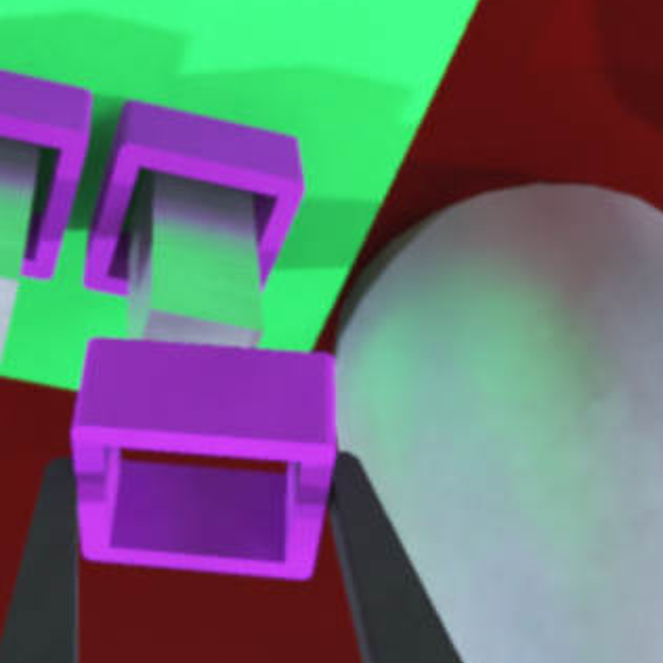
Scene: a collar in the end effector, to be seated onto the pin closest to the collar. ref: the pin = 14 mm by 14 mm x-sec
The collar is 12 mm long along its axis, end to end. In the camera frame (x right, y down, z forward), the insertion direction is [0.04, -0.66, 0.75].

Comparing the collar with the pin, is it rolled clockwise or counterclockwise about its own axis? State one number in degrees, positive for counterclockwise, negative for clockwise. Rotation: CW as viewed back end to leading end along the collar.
+14

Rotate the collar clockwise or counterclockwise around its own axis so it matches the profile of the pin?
Clockwise

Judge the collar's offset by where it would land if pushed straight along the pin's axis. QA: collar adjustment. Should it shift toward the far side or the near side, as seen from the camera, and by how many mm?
Far side, 5 mm

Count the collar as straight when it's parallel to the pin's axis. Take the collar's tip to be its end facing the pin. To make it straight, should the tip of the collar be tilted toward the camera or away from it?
The tip should be tilted 7° away from the camera.

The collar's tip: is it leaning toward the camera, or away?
toward

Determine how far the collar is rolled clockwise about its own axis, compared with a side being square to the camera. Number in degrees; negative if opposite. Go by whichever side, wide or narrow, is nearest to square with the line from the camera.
-1

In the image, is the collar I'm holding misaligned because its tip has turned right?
Yes

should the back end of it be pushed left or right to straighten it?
right

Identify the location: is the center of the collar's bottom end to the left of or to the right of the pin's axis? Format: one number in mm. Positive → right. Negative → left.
+1

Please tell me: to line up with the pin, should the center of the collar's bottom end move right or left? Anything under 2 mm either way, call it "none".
none
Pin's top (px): (192, 361)
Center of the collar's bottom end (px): (206, 417)
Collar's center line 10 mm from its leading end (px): (200, 493)
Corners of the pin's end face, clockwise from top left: (151, 308), (264, 331), (230, 411), (123, 390)
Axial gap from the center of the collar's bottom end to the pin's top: 14 mm
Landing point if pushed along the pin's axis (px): (203, 332)
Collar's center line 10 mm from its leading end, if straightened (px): (208, 486)
